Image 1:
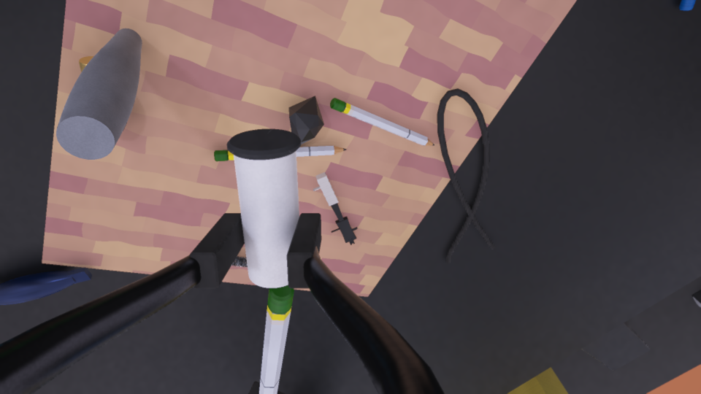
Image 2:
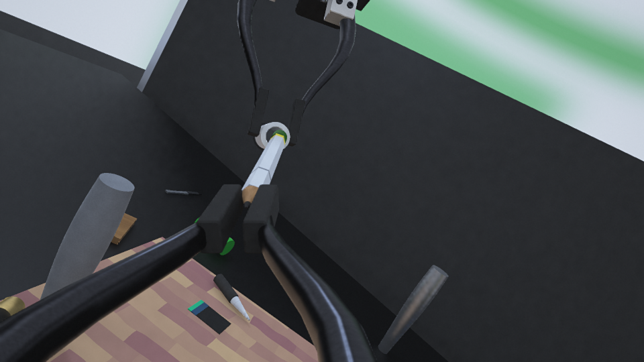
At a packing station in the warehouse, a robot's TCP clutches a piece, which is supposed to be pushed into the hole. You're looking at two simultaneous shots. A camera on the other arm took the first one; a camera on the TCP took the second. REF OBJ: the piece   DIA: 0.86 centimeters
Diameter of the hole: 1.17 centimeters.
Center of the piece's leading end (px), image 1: [281, 288]
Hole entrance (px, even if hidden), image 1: [275, 270]
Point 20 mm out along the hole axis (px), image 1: [279, 316]
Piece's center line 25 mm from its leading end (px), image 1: [276, 325]
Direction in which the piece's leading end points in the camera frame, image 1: [0.19, -0.71, -0.68]
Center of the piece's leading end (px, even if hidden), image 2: [280, 136]
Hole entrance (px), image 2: [275, 136]
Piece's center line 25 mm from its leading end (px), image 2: [275, 147]
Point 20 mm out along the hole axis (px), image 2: [280, 136]
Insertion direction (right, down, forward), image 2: [-0.25, -0.11, 0.96]
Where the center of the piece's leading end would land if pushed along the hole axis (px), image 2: [278, 136]
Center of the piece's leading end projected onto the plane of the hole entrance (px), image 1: [280, 271]
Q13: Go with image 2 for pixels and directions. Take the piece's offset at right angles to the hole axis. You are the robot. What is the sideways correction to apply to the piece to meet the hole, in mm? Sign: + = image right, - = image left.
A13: -2 mm
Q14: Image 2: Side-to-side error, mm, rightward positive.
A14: 2 mm
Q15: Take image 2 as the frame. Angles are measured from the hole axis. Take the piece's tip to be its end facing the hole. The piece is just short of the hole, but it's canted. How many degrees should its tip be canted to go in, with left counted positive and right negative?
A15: +14°
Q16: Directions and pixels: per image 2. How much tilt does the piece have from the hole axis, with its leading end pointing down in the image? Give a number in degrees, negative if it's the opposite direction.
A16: -13
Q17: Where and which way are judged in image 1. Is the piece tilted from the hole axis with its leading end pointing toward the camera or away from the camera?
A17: Toward
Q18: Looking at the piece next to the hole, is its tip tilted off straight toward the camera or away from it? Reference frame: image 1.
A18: Its tip is tilted off toward the camera.
